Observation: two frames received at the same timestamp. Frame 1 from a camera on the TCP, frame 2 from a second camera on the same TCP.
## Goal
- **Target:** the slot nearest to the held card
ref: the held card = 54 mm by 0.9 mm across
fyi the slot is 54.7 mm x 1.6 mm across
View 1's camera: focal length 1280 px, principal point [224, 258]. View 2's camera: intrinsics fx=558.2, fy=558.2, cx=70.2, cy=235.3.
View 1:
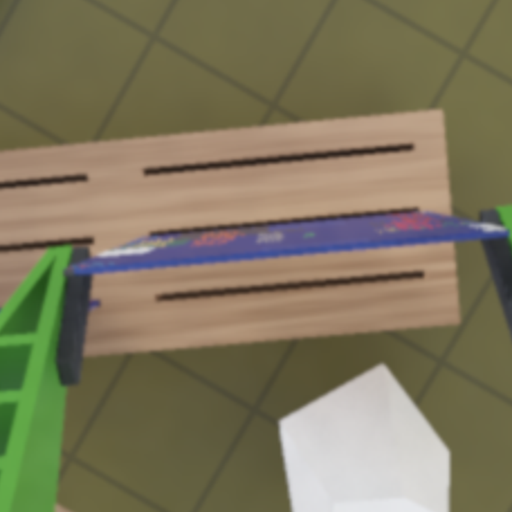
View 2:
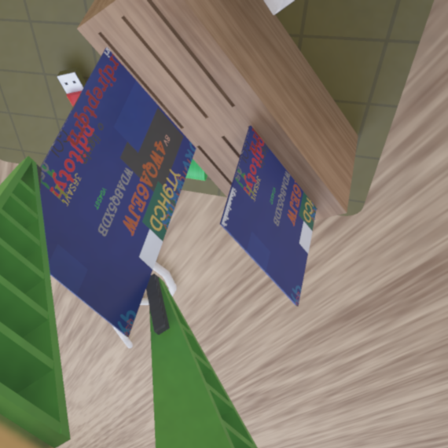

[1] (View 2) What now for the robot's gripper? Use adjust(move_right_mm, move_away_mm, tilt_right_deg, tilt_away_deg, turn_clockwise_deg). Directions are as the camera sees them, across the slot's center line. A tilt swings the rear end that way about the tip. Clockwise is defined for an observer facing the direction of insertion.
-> adjust(0.0, 0.0, 0, 0, 0)
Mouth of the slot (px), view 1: [283, 223]
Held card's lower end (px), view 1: [284, 226]
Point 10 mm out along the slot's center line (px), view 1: [283, 224]
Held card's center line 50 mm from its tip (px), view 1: [284, 239]
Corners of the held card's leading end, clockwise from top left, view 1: [148, 236], [421, 211], [421, 216], [149, 241]
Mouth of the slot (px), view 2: [167, 69]
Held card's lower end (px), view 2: [153, 100]
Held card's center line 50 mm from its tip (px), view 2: [109, 199]
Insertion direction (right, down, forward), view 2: [0.37, -0.78, 0.51]
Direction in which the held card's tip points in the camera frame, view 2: [0.37, -0.78, 0.51]
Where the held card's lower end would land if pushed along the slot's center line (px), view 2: [167, 69]
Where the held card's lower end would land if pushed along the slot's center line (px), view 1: [283, 223]
